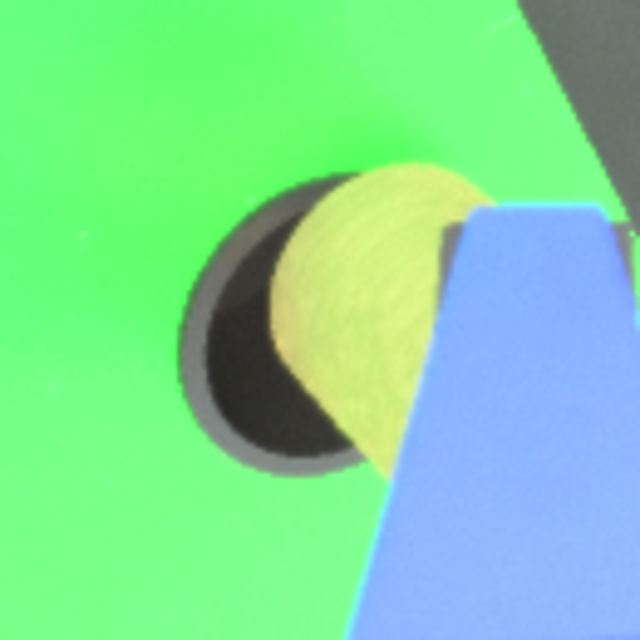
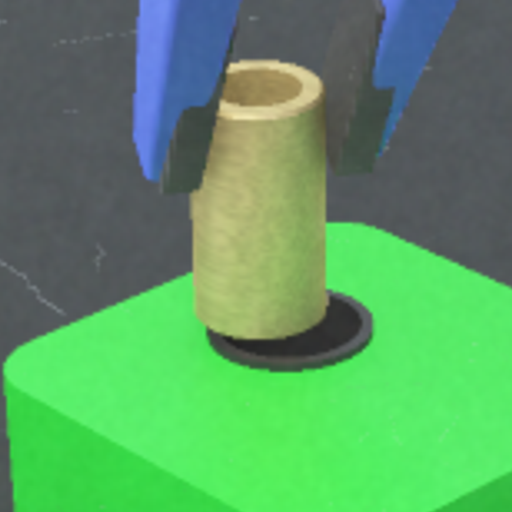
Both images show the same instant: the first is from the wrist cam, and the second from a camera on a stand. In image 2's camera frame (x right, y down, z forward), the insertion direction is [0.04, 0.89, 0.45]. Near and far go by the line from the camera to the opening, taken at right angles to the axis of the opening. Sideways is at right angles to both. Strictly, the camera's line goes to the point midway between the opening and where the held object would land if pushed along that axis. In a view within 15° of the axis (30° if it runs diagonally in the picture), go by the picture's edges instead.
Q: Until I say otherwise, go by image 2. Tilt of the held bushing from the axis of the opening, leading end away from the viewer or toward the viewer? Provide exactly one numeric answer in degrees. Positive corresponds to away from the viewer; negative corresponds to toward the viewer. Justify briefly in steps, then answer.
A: If it were straight, the held bushing would be seen about 63° from end-on
It's seen about 62° from end-on
Its tail end leans 63 - 62 = 1° toward the viewer, so its leading end points away from the viewer
So: 1
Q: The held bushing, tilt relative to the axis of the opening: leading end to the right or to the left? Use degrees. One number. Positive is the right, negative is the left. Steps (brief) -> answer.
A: Leading end at [260, 307]
30 mm back along its center line: [257, 88]
If it were straight, that would be at [251, 87]
The difference has a component of 5.3 px to the right
At about 8.27 px/mm, that's 5.3 / 8.27 = 0.6 mm
Its tail end leans asin(0.6 / 30) = 1° that way, so its leading end points to the left
So: -1
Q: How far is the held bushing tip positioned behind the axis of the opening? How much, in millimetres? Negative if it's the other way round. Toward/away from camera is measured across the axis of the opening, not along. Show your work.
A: Image 2: leading end at [260, 307], opening at [290, 323]
Image 1: leading end at [389, 283], opening at [335, 328]
Let g be the gap along the axis, d the offset away from image 2's camera, and s the offset to the right in image 2
s ≈ -3.6 mm
In image 2 it looks 2.2 mm out along the axis: 0.88 g + 0.47 d = 2.2
In image 1 it looks -4.5 mm across the axis (down is positive): -0.6 d + 0.8 s = -4.5
Solving: g = 1.1 mm, d = 2.7 mm
So: 2.7
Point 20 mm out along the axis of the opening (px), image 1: [470, 459]
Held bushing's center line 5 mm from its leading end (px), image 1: [420, 313]
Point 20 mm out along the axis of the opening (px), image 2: [285, 178]
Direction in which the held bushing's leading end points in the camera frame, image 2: [0.01, 0.88, 0.47]
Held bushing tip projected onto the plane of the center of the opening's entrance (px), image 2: [260, 315]
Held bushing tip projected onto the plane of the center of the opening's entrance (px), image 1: [382, 276]
